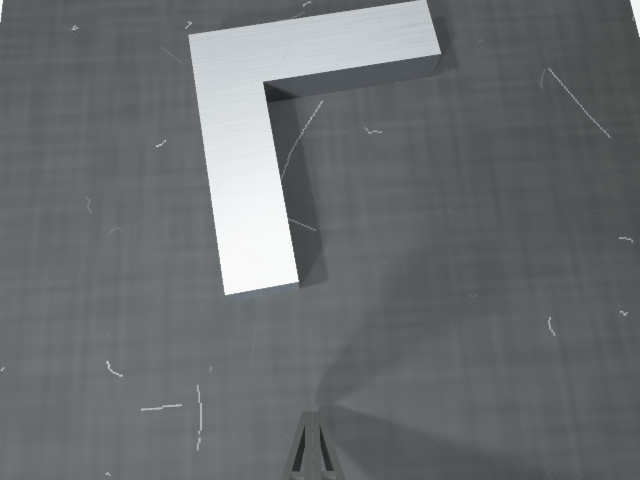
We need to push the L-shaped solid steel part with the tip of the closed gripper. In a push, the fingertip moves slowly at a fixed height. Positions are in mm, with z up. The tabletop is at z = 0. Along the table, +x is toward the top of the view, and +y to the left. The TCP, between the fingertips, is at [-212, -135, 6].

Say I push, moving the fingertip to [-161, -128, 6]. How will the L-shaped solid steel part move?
It slides along with almost no turn.

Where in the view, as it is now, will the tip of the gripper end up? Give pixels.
[288, 244]
